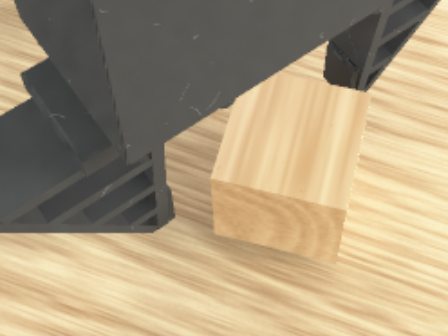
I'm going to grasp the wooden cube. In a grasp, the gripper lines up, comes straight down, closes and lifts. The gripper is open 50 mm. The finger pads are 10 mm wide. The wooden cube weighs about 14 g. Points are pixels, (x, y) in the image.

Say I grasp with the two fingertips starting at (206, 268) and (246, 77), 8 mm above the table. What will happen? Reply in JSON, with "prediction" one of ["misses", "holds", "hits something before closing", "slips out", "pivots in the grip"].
{"prediction": "holds"}
